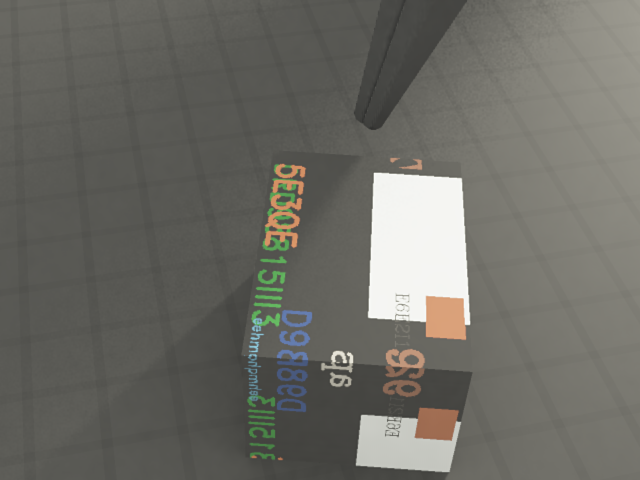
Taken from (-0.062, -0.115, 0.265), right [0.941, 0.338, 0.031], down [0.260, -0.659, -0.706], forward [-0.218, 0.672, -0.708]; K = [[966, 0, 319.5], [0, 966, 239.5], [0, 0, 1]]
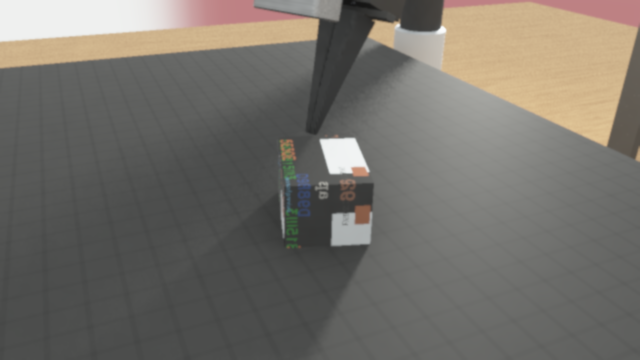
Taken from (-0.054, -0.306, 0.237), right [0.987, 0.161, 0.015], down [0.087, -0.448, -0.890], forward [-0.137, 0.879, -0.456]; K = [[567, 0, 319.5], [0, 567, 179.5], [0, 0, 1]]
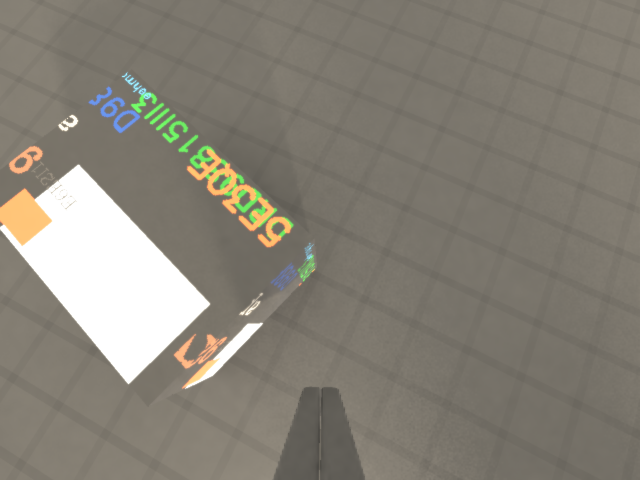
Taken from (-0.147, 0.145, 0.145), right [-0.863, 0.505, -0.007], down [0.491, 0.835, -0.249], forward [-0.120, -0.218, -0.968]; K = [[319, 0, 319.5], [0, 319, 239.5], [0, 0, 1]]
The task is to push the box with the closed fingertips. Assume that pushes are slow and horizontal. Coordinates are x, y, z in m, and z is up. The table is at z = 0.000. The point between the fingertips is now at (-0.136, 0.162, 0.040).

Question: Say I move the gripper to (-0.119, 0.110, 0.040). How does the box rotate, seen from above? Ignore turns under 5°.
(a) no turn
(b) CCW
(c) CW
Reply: a

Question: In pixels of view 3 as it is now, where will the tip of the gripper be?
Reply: (196, 273)
